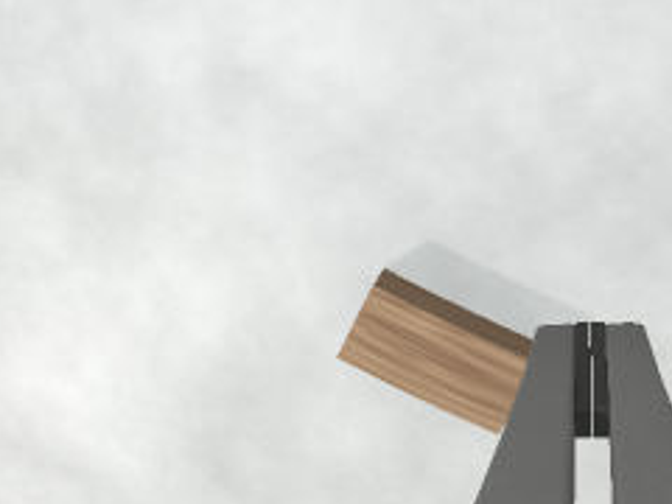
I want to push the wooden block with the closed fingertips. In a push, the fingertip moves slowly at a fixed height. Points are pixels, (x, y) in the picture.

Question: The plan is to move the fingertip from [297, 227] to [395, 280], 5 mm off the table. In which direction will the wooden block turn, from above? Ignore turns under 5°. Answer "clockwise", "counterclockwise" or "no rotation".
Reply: clockwise

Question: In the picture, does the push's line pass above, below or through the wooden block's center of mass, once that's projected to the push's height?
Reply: Above it

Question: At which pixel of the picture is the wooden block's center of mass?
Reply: [440, 352]
